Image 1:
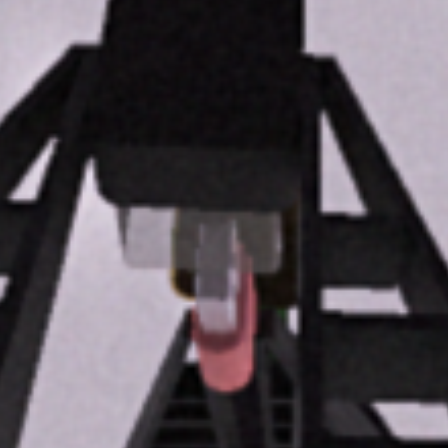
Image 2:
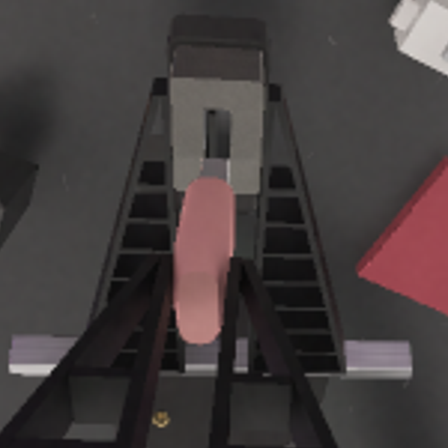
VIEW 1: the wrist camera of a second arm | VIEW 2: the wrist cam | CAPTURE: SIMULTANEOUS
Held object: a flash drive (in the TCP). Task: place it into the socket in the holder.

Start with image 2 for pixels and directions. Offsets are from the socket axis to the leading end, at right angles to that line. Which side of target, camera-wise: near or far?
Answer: Near.
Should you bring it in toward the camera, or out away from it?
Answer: Out away from it
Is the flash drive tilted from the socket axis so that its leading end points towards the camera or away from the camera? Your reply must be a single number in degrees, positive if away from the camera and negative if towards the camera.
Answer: 7
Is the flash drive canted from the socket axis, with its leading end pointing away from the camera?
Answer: Yes
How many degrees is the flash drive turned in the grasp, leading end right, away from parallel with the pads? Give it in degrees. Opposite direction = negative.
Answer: 0
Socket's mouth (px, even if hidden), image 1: [208, 179]
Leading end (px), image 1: [214, 257]
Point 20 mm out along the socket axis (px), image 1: [212, 271]
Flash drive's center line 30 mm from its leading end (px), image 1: [230, 339]
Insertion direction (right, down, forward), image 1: [0.08, -0.60, -0.79]
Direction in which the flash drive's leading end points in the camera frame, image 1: [0.03, -0.50, -0.87]
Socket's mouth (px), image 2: [217, 139]
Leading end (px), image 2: [215, 190]
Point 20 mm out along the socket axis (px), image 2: [215, 200]
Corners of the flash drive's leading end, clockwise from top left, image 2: [202, 157], [229, 158], [228, 222], [202, 221]
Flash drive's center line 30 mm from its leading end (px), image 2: [200, 290]
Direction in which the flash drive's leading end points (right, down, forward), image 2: [-0.03, -0.60, 0.80]
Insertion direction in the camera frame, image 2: [-0.07, -0.70, 0.71]
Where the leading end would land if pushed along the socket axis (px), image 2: [217, 123]
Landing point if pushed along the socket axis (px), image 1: [210, 156]
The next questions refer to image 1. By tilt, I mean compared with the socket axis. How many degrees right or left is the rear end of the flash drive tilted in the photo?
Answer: 4° right.
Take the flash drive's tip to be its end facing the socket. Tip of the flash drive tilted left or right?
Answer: Left
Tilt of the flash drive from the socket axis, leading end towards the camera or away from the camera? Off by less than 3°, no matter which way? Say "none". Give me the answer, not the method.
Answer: Towards
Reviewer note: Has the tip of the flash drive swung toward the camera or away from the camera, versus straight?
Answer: The tip has swung 7° toward the camera.
